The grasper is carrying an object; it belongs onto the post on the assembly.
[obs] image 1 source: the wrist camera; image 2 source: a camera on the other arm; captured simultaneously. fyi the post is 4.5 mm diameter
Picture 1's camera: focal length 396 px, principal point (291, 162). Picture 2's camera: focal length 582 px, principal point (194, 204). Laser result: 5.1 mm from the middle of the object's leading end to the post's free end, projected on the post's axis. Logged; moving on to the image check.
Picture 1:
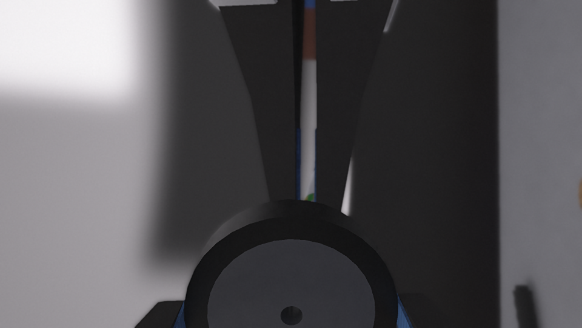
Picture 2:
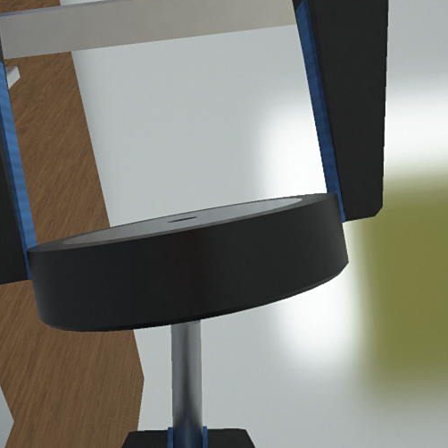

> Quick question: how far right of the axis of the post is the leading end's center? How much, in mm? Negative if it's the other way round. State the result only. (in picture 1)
-1.2
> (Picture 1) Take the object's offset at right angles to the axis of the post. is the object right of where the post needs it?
no
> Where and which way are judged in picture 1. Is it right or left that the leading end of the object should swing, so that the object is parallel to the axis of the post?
Right
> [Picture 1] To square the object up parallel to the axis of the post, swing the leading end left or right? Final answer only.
Right
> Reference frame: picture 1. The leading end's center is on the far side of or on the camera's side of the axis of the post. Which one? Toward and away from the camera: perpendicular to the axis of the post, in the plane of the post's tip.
Far side
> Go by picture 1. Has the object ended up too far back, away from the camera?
Yes
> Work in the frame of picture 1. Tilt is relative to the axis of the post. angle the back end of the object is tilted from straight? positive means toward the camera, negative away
+2°
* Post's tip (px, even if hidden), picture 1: (299, 274)
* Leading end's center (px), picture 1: (290, 288)
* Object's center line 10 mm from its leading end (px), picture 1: (291, 315)
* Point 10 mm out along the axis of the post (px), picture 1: (293, 298)
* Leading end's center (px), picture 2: (194, 286)
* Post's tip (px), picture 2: (185, 321)
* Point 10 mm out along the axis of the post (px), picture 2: (184, 254)
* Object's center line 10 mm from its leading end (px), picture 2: (182, 221)
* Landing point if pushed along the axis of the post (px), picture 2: (195, 320)
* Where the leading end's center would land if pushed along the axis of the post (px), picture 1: (293, 276)
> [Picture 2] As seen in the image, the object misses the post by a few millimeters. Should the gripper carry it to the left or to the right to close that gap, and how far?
To the left, 1.4 mm
